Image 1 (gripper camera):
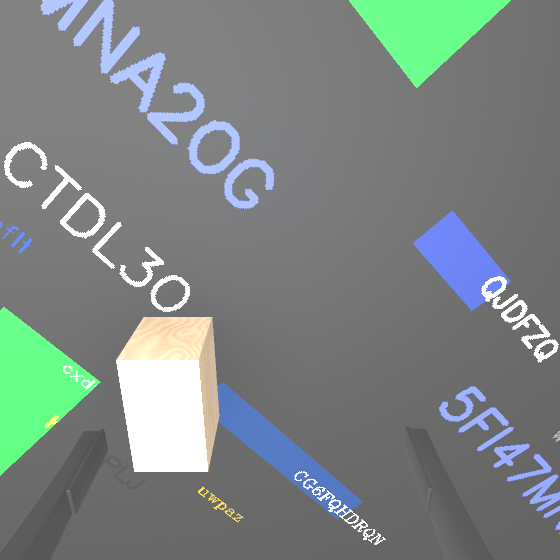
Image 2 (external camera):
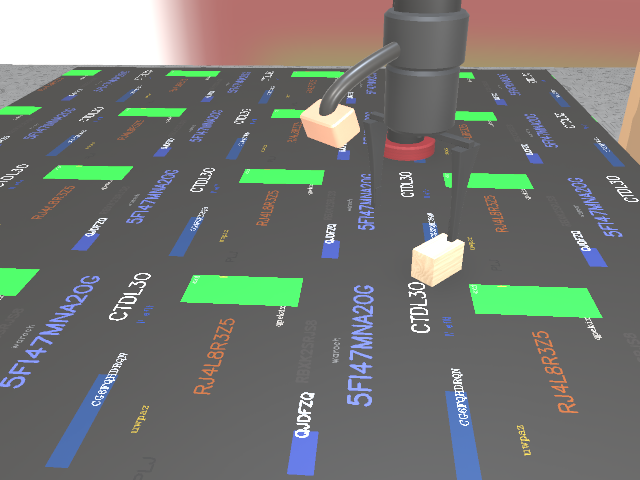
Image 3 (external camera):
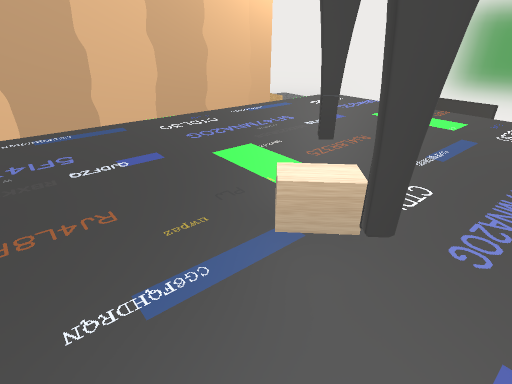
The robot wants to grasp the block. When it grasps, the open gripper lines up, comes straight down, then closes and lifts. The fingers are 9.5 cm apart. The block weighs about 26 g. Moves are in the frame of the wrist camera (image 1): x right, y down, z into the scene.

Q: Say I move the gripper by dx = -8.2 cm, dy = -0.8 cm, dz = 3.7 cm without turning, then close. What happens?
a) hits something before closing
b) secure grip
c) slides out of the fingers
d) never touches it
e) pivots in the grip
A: a

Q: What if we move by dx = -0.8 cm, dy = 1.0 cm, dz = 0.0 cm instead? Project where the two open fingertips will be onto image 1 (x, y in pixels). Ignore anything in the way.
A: [82, 471] and [379, 469]

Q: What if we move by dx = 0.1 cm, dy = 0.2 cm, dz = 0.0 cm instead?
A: [110, 445] and [408, 443]

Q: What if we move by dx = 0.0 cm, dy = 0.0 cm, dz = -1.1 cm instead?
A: [92, 450] and [413, 448]

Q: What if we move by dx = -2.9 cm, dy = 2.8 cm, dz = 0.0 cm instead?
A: [16, 526] and [313, 525]

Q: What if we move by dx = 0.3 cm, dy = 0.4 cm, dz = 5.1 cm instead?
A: [158, 407] and [379, 405]

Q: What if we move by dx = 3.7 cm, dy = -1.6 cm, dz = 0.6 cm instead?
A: [223, 384] and [509, 382]
